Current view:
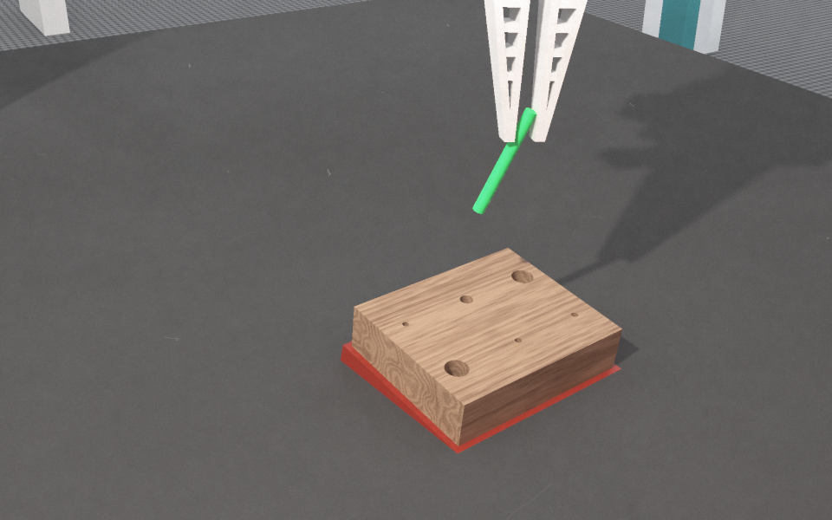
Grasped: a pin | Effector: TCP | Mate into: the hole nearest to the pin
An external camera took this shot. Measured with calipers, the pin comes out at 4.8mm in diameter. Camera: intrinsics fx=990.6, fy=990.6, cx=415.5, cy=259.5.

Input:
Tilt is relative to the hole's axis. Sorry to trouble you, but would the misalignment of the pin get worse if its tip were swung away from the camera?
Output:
No
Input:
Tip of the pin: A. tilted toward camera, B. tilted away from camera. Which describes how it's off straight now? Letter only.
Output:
A
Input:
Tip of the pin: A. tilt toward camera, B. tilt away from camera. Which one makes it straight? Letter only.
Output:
B
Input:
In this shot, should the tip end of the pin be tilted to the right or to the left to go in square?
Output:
It should be tilted to the right.
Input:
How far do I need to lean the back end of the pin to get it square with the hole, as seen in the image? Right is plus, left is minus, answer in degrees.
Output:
-19°
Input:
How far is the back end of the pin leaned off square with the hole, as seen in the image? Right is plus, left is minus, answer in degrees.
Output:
19°
